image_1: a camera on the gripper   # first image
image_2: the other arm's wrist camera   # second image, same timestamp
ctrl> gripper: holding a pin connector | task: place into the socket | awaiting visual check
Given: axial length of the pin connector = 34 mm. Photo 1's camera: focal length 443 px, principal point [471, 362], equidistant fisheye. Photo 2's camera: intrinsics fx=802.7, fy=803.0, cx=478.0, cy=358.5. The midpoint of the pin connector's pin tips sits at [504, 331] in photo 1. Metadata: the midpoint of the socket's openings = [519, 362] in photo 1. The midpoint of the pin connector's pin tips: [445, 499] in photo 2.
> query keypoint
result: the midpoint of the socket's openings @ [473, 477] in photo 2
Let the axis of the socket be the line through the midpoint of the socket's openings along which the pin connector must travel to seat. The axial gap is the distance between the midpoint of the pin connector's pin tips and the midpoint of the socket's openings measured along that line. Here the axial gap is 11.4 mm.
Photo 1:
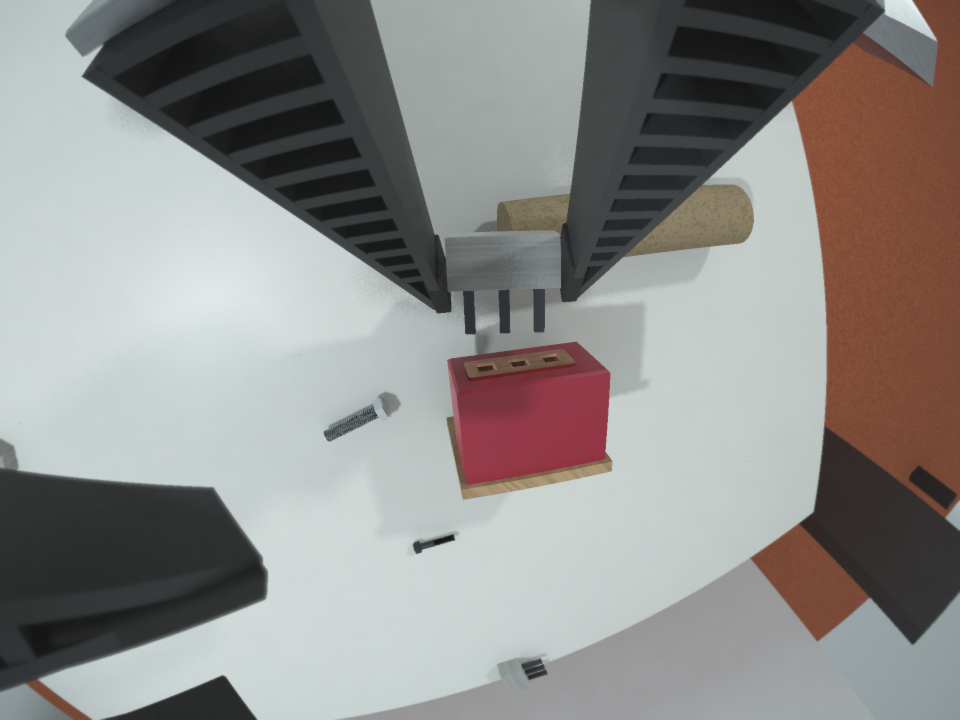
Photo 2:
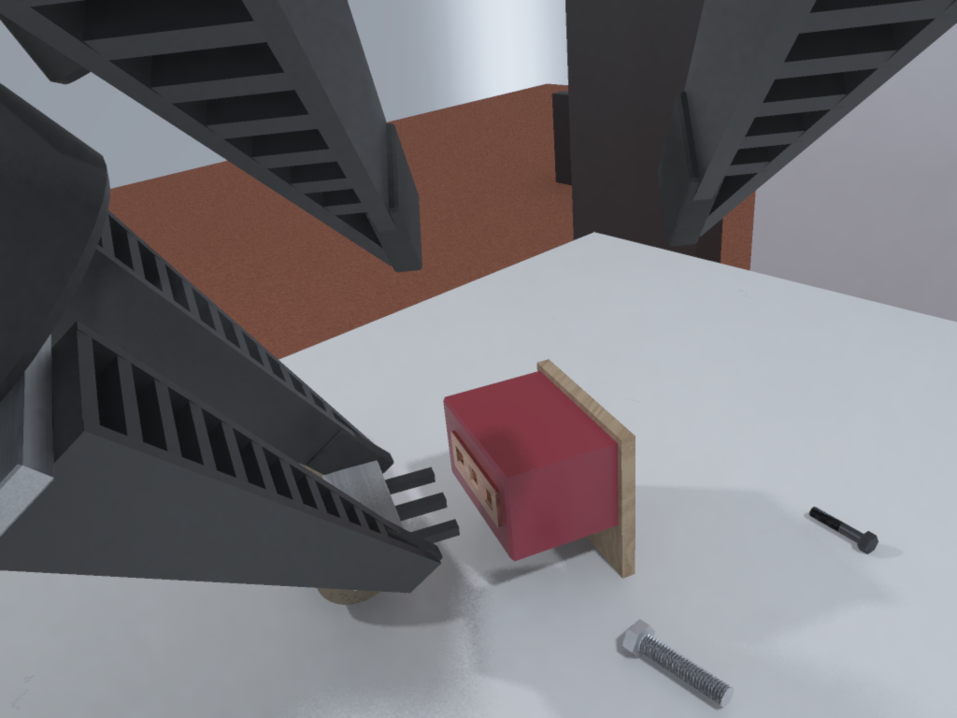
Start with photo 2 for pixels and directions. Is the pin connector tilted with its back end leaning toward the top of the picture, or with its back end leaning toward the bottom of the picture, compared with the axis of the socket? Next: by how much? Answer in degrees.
up, 1.3 degrees
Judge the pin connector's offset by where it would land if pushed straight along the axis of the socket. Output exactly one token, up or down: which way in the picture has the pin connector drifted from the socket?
down
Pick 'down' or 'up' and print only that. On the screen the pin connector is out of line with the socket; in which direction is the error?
down
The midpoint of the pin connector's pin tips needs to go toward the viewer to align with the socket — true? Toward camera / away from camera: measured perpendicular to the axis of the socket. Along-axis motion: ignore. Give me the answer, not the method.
no
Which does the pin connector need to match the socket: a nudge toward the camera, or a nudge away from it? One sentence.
It needs a nudge away from the camera.
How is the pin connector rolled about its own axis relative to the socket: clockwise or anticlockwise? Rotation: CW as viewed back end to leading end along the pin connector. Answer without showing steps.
clockwise
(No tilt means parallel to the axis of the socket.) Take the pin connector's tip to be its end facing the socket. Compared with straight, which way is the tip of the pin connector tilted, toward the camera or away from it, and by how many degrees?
Toward the camera, 1.8°
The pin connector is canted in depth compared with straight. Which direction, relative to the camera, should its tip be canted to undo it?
Away from the camera
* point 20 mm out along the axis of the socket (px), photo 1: [516, 308]
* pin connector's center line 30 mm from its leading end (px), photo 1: [502, 246]
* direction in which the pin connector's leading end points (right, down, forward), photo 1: [0.05, 0.93, 0.38]
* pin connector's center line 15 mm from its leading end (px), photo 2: [399, 513]
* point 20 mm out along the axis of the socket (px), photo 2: [414, 495]
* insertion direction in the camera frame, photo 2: [0.92, -0.24, 0.30]
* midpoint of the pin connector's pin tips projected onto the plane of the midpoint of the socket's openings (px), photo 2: [478, 489]
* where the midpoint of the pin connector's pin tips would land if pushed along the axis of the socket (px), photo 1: [506, 361]
